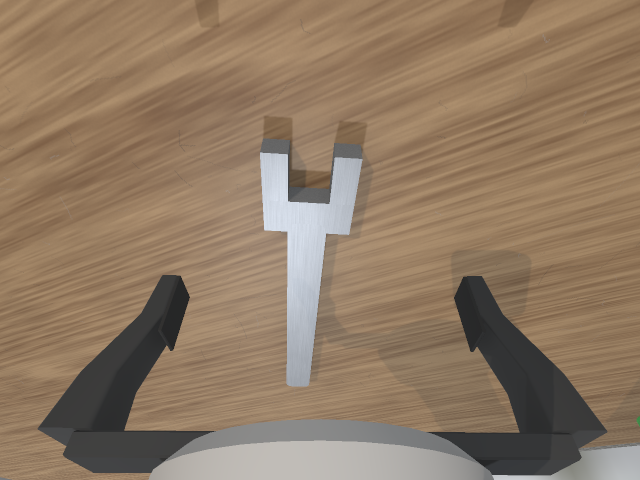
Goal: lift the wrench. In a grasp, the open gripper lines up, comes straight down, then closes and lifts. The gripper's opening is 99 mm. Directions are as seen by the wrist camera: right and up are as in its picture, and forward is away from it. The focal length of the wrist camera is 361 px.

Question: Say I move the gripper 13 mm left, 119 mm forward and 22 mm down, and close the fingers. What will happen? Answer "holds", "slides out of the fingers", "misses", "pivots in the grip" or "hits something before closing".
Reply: holds

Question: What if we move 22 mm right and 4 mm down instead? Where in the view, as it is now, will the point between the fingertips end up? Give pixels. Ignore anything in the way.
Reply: (381, 298)

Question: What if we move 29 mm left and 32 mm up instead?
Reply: (242, 199)

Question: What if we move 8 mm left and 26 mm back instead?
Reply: (296, 298)

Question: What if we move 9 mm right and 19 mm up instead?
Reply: (346, 234)

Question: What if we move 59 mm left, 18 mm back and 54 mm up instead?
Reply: (131, 122)

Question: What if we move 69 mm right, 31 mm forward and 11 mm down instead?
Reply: (475, 301)
